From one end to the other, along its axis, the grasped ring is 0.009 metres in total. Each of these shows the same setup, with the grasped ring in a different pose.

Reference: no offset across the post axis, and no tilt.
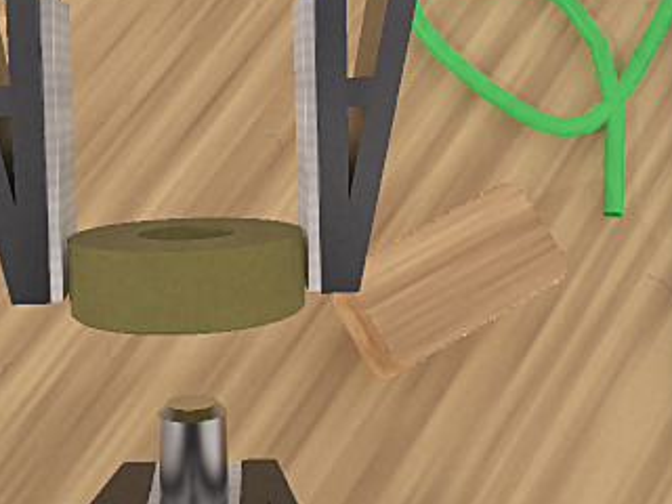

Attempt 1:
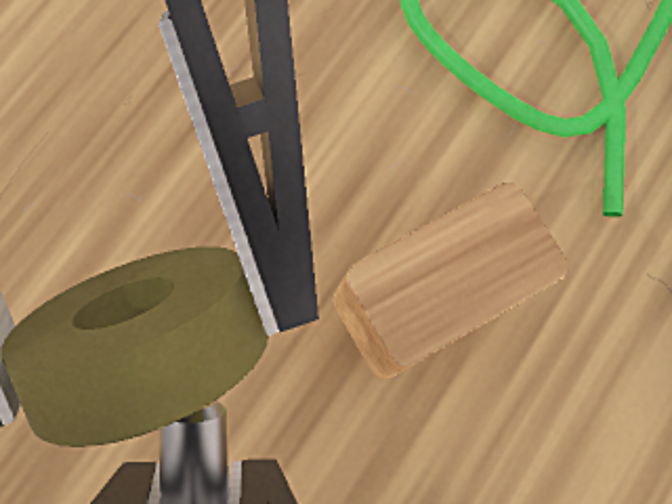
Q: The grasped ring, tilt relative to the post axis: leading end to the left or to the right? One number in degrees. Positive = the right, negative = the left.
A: 17
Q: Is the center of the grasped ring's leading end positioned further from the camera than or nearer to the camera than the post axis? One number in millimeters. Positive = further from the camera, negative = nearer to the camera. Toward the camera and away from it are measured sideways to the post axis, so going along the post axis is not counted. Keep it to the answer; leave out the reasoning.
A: -7.8
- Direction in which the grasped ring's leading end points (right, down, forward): [0.31, 0.93, 0.21]

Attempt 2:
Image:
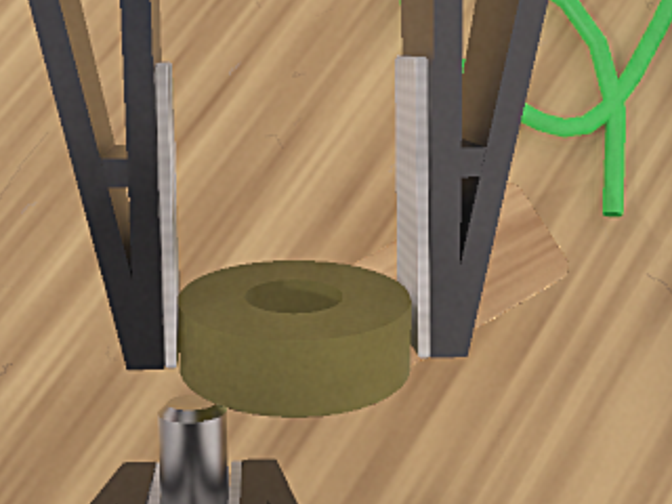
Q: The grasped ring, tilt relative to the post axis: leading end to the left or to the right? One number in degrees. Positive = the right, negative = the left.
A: -1
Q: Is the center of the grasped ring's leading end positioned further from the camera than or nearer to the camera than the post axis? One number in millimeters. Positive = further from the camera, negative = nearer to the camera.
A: 1.2
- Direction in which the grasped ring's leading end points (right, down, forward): [0.01, 0.98, 0.18]

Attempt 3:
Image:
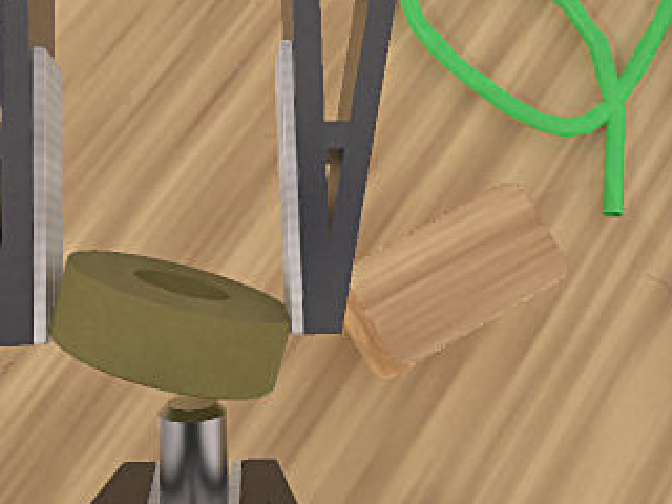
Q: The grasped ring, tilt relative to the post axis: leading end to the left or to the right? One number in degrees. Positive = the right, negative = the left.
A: -17
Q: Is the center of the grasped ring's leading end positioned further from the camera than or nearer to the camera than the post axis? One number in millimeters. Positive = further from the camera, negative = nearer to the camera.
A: 0.5
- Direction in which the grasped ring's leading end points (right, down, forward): [-0.26, 0.96, 0.02]

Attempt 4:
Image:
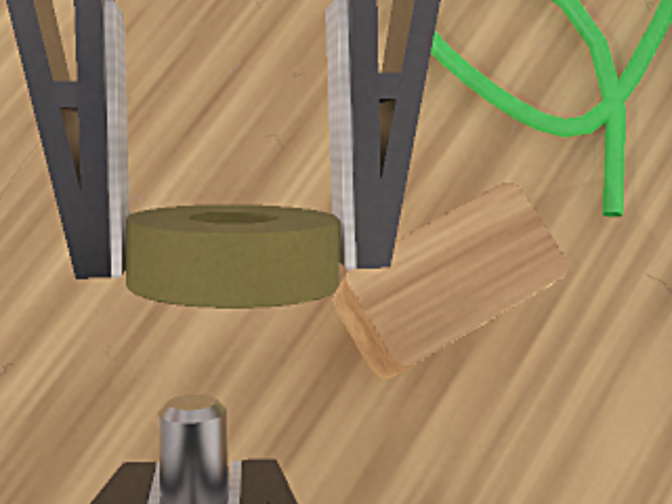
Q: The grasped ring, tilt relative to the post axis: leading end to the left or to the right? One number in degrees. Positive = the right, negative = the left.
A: -2
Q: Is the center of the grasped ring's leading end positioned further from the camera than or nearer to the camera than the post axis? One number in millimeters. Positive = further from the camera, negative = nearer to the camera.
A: 11.4
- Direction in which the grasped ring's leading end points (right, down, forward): [-0.01, 1.00, 0.05]

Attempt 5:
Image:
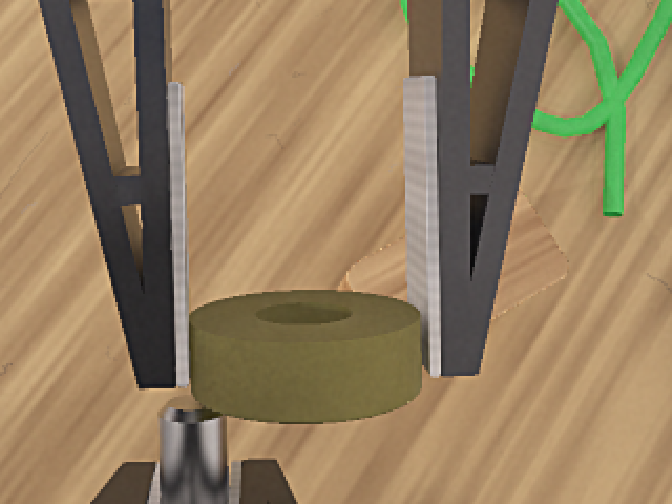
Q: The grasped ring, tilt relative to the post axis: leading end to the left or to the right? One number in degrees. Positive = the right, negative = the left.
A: 0
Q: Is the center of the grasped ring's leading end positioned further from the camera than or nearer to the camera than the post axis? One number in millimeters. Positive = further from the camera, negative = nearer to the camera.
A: 0.8
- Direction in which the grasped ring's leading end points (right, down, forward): [0.03, 1.00, 0.05]

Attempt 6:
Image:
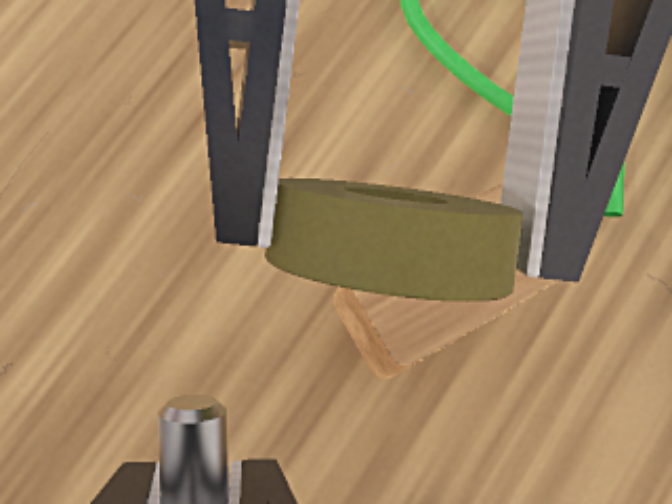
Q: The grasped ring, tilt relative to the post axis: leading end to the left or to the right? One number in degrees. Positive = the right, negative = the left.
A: -8
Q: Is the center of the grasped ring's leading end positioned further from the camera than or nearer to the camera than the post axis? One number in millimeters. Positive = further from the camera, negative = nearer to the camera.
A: -5.9
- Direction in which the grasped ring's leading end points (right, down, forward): [-0.12, 0.99, 0.04]

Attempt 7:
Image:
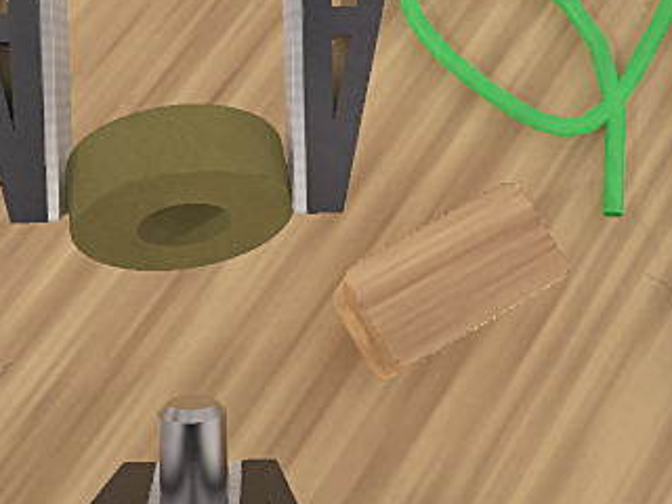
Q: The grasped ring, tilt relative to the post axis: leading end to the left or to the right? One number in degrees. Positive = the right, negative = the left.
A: 5
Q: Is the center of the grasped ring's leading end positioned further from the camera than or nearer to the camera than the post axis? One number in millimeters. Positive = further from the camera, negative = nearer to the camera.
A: 5.0
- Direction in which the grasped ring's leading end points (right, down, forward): [0.16, 0.85, -0.50]
